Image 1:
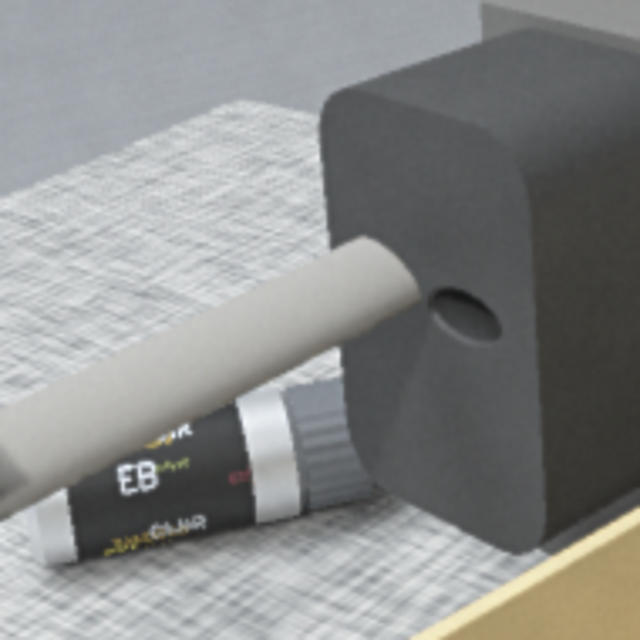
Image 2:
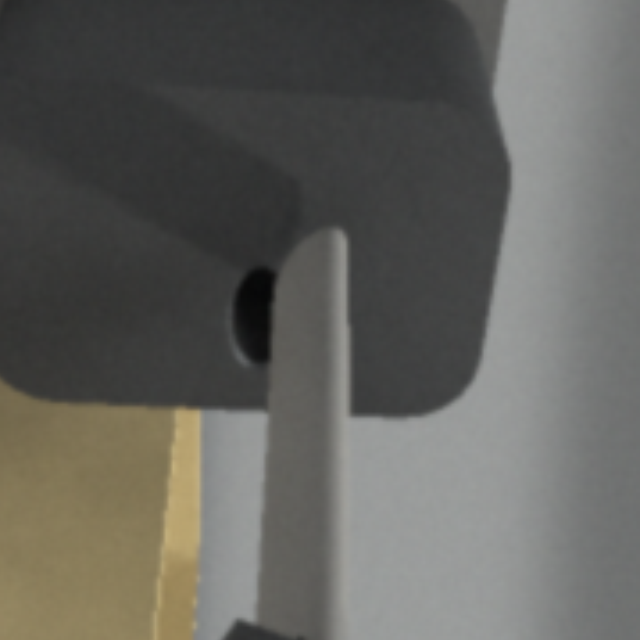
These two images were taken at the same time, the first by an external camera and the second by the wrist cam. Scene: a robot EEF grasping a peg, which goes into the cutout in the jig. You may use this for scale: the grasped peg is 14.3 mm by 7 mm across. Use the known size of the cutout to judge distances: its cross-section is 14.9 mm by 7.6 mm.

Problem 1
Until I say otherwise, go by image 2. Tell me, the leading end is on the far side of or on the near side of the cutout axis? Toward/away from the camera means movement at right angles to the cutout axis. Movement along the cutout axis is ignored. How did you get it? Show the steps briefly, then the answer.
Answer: Image 2: leading end at (310, 273), cutout at (259, 319)
Image 1: leading end at (387, 271), cutout at (463, 316)
Let g be the gap along the axis, d the offset away from image 2's camera, and s the offset to the right in image 2
s ≈ 6.7 mm
In image 2 it looks -6.0 mm out along the axis: 0.52 g + 0.85 d - 0.03 s = -6.0
In image 1 it looks 7.4 mm out along the axis: 0.8 g - 0.52 d - 0.3 s = 7.4
Solving: g = 5.2 mm, d = -10.0 mm
=> Near side
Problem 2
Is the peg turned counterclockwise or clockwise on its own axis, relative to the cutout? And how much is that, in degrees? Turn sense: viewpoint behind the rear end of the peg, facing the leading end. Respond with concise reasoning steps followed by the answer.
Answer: Across its leading end, its midline runs from (286, 261) to (334, 285)
Matched to the cutout, that would run from (283, 271) to (337, 275)
So it's rolled about 26° clockwise
=> 26 deg clockwise
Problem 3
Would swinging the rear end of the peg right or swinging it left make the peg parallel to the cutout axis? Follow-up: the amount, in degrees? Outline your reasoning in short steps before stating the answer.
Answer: Leading end at (310, 273)
50 mm back along its center line: (302, 546)
If it were straight, that would be at (315, 527)
The difference has a component of 12.7 px left
At about 9.83 px/mm, that's 12.7 / 9.83 = 1.3 mm
Its rear end leans asin(1.3 / 50) = 1° that way, so its leading end points right
=> 1 deg right
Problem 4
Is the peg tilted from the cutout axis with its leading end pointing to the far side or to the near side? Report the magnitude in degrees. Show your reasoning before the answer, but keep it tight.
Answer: If it were straight, the peg would be seen about 29° from end-on
It's seen about 32° from end-on
Its rear end leans 32 - 29 = 3° to the far side, so its leading end points to the near side
=> 3 deg to the near side
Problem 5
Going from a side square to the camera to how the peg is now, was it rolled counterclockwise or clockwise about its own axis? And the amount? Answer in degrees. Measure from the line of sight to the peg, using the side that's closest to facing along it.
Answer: 28 deg clockwise
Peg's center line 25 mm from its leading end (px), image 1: (258, 335)
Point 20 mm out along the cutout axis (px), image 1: (360, 364)
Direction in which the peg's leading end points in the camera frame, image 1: [0.66, -0.34, 0.67]
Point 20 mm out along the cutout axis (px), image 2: (256, 405)
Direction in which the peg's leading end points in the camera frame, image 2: [0.00, -0.74, 0.67]
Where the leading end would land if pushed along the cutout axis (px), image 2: (310, 252)
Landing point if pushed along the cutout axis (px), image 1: (414, 259)
